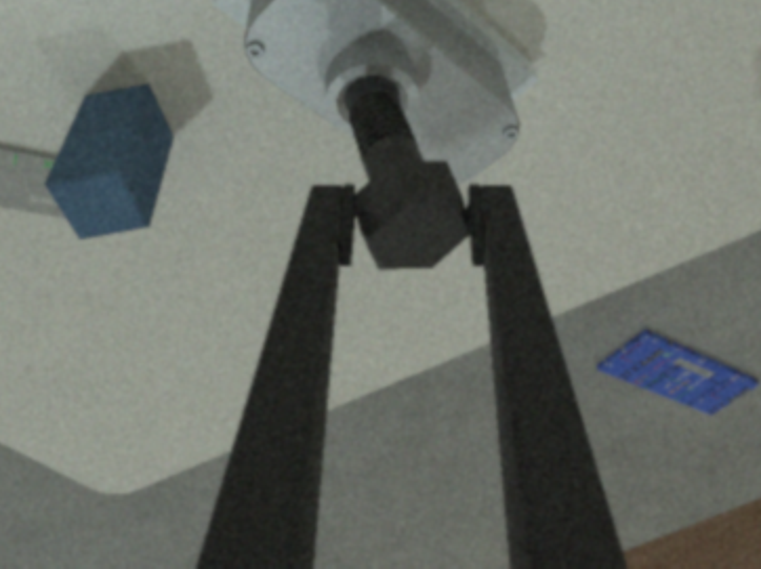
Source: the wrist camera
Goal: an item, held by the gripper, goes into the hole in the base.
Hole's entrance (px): (372, 102)
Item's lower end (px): (374, 110)
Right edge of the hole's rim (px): (401, 100)
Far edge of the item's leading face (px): (375, 131)
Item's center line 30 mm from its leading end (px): (410, 208)
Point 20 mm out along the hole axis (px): (376, 162)
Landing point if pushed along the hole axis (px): (372, 87)
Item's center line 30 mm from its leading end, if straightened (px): (381, 212)
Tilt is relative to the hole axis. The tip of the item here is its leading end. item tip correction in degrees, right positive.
10.1
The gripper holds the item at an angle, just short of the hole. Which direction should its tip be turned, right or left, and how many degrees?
Right, 10.1 degrees
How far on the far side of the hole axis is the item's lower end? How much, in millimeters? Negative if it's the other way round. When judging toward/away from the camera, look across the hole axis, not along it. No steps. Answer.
-4.2
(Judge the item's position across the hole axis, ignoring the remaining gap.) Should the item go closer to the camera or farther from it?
Farther
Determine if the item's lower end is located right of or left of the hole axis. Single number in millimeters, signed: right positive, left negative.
0.3
